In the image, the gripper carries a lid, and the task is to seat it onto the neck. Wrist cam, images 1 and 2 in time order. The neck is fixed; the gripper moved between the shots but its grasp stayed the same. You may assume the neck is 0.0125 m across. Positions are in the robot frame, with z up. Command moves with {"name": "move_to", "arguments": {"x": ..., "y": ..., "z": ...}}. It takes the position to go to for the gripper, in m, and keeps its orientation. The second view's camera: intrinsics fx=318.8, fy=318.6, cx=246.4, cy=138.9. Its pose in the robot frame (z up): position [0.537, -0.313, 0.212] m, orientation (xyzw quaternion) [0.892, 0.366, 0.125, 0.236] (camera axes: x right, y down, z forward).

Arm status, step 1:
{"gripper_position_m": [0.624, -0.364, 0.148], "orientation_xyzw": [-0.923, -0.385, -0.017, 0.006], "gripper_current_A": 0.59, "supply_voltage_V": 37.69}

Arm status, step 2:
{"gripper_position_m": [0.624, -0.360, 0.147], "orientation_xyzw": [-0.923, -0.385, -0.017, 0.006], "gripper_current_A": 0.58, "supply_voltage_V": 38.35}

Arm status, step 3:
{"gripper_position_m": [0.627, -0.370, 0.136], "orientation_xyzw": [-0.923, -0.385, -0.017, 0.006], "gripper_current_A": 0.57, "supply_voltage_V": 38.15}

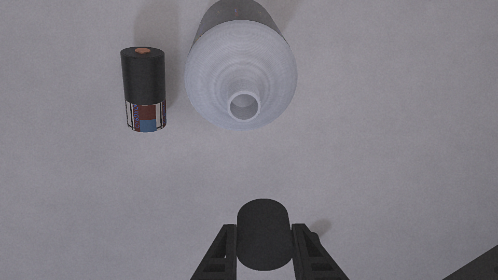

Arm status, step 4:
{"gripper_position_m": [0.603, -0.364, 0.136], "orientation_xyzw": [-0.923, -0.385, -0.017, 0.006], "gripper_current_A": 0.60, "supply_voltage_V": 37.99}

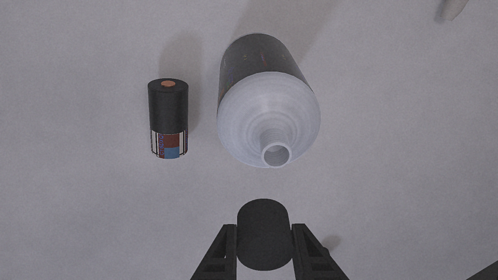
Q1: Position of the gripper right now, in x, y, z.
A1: [0.603, -0.364, 0.136]
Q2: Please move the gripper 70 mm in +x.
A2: {"name": "move_to", "arguments": {"x": 0.673, "y": -0.364, "z": 0.136}}
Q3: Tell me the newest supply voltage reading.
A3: 37.99 V
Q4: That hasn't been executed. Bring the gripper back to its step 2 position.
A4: {"name": "move_to", "arguments": {"x": 0.624, "y": -0.360, "z": 0.147}}
